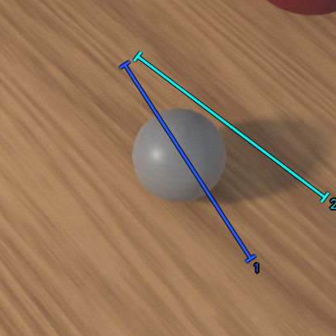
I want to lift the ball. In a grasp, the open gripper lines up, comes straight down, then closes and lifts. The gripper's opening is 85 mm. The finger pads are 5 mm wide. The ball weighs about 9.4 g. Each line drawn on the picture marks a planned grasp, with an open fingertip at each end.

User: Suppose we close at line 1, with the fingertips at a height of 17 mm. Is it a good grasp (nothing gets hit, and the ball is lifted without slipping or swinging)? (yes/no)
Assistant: yes
